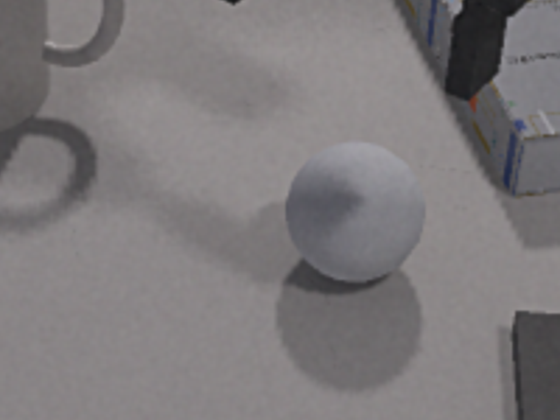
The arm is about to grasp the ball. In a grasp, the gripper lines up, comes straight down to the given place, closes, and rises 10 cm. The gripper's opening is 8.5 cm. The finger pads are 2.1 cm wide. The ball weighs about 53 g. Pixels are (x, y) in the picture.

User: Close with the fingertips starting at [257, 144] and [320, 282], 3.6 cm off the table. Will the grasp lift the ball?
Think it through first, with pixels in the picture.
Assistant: Way in: clear.
The fingers overlap it by 1.2 cm from their tips.
They meet a corner or a slope.
That's too steep for friction to hold.
Answer: No.
